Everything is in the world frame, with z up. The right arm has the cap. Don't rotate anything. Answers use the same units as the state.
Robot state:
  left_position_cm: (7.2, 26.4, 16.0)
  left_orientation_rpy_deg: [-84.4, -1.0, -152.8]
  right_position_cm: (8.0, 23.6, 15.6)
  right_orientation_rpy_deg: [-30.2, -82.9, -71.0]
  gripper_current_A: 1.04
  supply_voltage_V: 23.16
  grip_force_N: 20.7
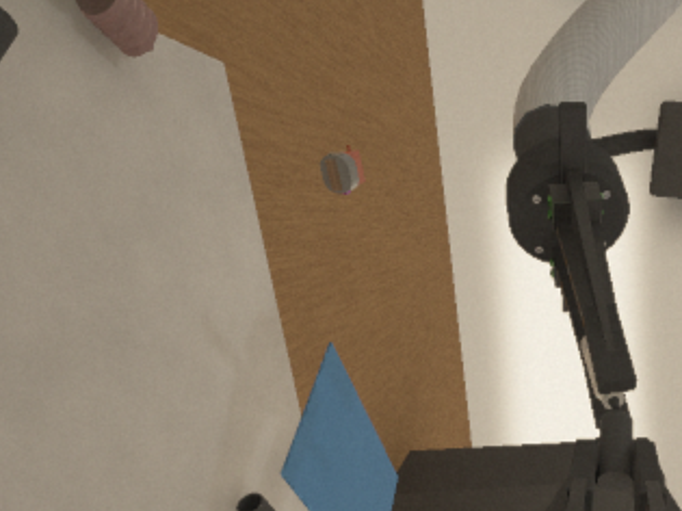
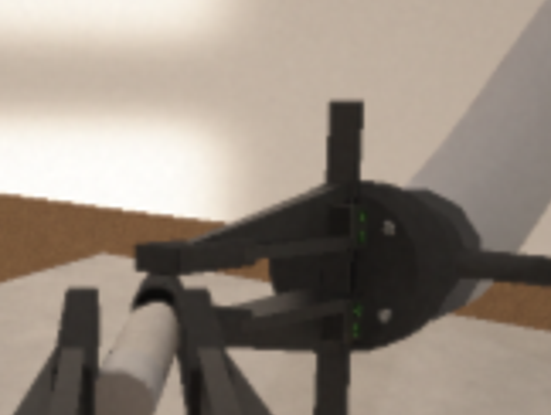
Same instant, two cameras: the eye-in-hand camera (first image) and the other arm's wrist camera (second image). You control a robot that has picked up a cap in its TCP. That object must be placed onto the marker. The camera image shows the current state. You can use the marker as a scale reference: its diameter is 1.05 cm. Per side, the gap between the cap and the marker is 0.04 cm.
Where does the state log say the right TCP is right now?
(8.0, 23.6, 15.6)
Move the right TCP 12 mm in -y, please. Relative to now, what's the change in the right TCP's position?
(0.0, -1.2, 0.0)
